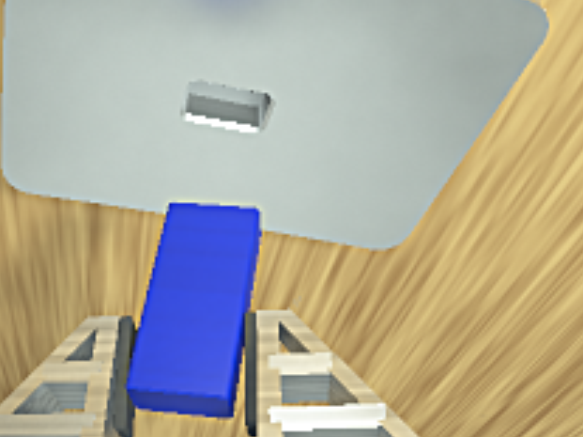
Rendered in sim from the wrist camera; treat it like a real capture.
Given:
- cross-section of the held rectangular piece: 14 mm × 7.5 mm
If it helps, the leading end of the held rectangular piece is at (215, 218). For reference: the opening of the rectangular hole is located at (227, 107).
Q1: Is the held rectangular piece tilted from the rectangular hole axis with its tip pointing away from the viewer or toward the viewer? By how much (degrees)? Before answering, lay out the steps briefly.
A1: If it were straight, the held rectangular piece would be seen about 50° from end-on
It's seen about 53° from end-on
Its tail end leans 53 - 50 = 3° away from the viewer, so its tip points toward the viewer
Final answer: 3° toward
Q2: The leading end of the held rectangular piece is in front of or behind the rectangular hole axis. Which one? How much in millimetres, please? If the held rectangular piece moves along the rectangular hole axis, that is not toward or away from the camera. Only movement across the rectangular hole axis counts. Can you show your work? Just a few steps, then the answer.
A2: Tip at (215, 218), rectangular hole at (227, 107)
Gap along the axis ≈ 31.3 mm
Pushed straight in, it lands at (223, 87)
Its miss has a component of 19.5 px toward the viewer
Scale that way ≈ 4.07 px/mm
Offset = 19.5 / 4.07 = 4.8 mm
Final answer: 4.8 mm in front
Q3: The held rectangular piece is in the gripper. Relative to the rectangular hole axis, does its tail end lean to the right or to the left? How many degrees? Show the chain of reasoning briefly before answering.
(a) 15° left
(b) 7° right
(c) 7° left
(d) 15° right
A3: Tip at (215, 218)
30 mm back along its center line: (181, 398)
If it were straight, that would be at (208, 396)
The difference has a component of 27.3 px to the left
At about 7.53 px/mm, that's 27.3 / 7.53 = 3.6 mm
Its tail end leans asin(3.6 / 30) = 7° that way, so its tip points to the right
Final answer: c
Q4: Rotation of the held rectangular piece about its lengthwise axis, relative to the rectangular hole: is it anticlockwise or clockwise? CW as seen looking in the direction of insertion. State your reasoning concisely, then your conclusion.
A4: Across its tip, its midline runs from (171, 215) to (261, 222)
Matched to the rectangular hole, that would run from (171, 207) to (259, 230)
So it's rolled about 17° anticlockwise
Final answer: anticlockwise
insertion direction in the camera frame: [-0.03, -0.86, 0.50]
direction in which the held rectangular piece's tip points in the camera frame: [0.09, -0.88, 0.47]
